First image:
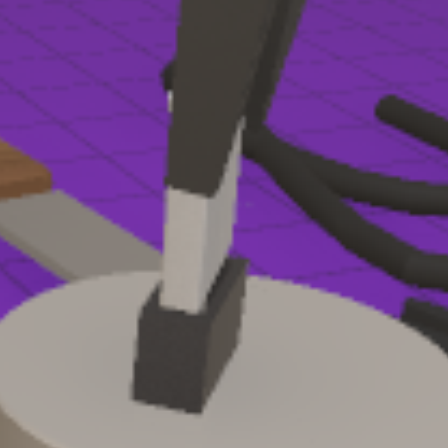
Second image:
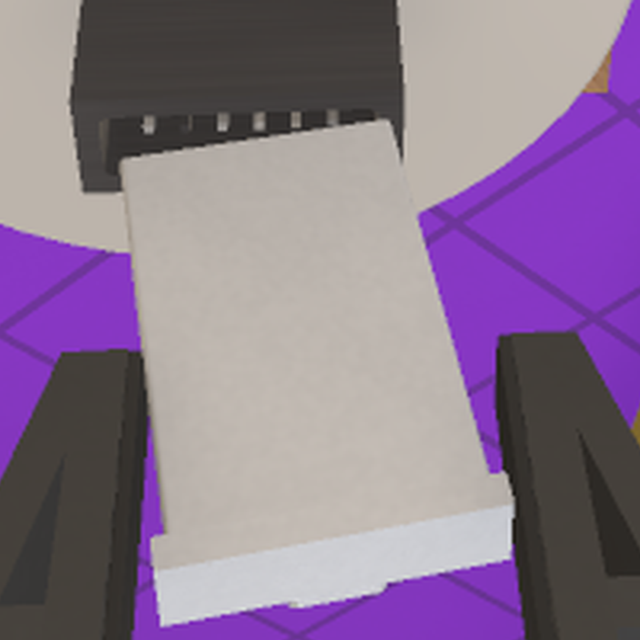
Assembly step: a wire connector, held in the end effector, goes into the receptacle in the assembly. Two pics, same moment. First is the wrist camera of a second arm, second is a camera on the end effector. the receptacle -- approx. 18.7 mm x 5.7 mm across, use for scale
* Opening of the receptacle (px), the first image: x=196, y=283
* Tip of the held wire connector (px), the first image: x=196, y=274
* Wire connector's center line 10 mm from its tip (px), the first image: x=201, y=206
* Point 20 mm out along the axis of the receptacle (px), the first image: x=213, y=136
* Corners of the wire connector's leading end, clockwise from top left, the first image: x=195, y=236, x=232, y=243, x=198, y=315, x=158, y=307
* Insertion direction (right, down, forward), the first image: [-0.02, 0.89, 0.46]
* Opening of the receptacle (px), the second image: x=240, y=142
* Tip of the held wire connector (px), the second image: x=257, y=161
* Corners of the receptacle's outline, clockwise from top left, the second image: x=97, y=118, x=379, y=108, x=379, y=166, x=105, y=176
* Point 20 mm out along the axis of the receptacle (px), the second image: x=236, y=397
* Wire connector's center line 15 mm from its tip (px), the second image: x=294, y=346
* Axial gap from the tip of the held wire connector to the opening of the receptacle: 0.18 cm
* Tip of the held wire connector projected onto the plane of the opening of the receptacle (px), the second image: x=257, y=141
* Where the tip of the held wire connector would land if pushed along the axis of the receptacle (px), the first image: x=195, y=287
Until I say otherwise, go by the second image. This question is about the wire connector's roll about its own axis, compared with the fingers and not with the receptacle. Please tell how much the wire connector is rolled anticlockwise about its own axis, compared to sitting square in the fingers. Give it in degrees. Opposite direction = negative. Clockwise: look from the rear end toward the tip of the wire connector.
0
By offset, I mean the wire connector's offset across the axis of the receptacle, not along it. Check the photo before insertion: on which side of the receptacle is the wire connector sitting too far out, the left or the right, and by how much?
The right, 1.1 mm
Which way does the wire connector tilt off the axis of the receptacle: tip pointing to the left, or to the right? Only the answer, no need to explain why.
Left
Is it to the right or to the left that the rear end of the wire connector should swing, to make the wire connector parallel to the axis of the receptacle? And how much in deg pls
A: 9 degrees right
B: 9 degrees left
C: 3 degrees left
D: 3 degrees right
B
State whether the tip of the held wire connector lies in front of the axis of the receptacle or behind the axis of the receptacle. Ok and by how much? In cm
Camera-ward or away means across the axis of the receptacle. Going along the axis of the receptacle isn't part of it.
0.02 cm in front
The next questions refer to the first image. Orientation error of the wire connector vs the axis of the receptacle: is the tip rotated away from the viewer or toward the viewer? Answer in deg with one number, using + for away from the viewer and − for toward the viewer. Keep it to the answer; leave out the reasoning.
9
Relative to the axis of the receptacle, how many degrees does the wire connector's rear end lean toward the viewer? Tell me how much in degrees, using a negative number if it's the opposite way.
9
